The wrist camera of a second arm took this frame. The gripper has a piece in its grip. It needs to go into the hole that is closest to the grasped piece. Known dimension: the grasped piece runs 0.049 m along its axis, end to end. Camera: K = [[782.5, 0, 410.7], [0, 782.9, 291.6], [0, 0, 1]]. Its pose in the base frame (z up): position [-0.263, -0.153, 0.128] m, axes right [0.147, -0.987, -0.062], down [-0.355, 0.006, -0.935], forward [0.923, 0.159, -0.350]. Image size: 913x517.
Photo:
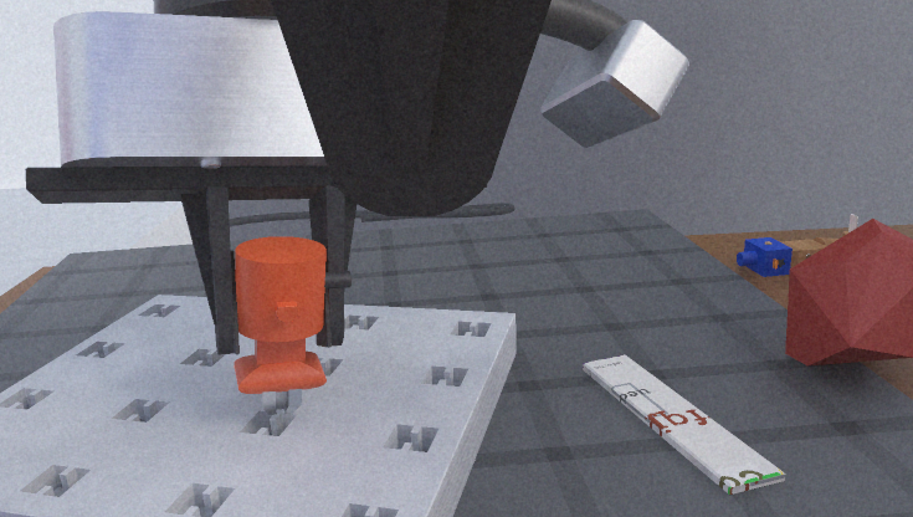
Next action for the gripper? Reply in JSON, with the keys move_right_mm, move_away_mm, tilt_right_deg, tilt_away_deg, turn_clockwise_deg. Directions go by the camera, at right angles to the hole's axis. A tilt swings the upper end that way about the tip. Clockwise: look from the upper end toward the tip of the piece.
{"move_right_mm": -3.6, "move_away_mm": -2.3, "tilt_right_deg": -7, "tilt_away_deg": 6, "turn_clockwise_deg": 34}

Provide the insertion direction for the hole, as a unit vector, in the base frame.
[0.00, 0.00, -1.00]

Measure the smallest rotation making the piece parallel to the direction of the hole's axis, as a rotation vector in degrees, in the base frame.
[-9, 3, 0]

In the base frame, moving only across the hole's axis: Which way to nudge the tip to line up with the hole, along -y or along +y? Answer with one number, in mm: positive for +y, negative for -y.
2.5

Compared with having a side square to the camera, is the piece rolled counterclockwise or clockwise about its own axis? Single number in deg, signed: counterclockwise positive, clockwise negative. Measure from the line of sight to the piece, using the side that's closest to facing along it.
9

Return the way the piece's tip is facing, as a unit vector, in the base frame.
[0.06, 0.15, -0.99]

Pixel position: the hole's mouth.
x=268, y=423

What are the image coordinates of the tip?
x=279, y=407

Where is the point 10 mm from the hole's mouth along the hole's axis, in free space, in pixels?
x=264, y=392

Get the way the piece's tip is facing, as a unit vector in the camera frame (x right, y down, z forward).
[-0.08, 0.90, 0.42]

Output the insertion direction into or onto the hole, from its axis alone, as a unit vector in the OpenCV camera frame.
[0.06, 0.93, 0.35]

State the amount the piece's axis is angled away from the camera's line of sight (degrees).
56

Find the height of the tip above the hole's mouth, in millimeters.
3.3

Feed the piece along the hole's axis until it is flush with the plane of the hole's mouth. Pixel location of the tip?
x=280, y=417

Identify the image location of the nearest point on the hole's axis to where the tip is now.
x=267, y=413
